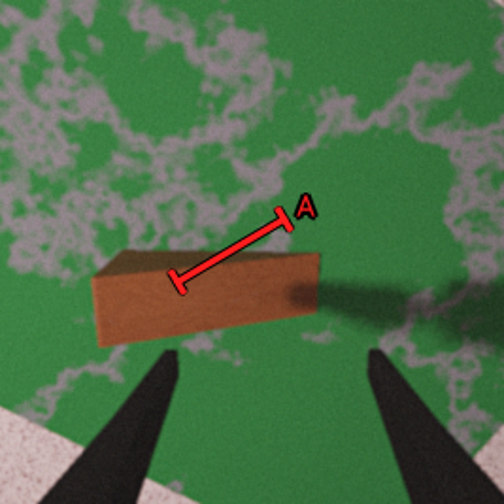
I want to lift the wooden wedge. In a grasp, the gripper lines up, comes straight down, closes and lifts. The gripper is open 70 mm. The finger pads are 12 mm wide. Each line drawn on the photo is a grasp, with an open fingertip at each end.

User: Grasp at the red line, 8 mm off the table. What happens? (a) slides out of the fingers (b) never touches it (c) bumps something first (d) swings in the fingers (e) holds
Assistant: c
